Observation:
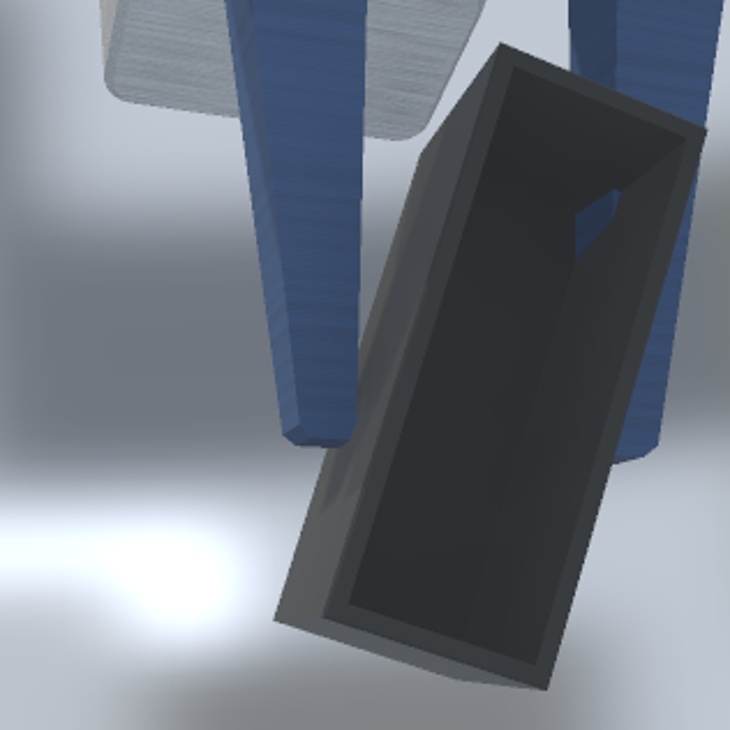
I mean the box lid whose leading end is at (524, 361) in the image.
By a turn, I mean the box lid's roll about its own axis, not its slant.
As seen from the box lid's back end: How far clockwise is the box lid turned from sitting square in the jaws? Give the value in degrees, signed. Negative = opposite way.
-17

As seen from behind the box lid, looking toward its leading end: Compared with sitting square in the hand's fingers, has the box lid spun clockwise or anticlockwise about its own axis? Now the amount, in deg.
17° anticlockwise

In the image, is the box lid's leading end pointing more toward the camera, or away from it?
toward
